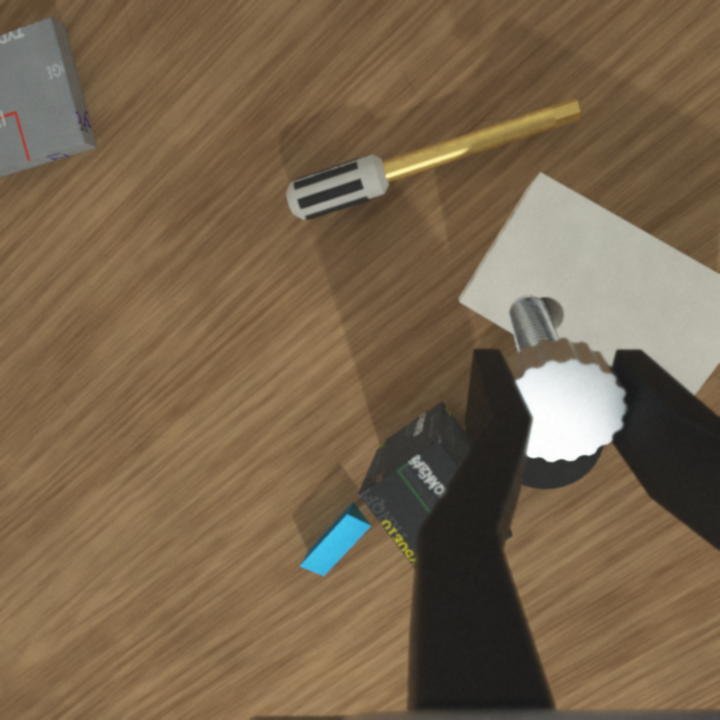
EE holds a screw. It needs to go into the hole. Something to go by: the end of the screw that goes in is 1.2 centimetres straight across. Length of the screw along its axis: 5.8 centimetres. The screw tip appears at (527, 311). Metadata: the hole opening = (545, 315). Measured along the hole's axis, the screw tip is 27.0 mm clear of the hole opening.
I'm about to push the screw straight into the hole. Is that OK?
Not yet. Swing the screw's tail end 21° up in the image, pivoting on its tip. Move the screw 10 mm right and 3 mm down in the image. Then push it straight in.

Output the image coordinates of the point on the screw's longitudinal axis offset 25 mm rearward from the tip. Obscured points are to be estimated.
(539, 347)

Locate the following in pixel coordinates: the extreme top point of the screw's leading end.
(529, 294)

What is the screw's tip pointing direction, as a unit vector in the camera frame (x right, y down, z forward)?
[0.13, -0.49, 0.86]

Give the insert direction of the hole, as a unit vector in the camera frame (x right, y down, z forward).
[0.17, -0.15, 0.97]

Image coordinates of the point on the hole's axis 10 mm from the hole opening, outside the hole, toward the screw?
(549, 317)

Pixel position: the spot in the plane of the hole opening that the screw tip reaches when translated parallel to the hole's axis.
(517, 306)

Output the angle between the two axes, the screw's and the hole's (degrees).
21
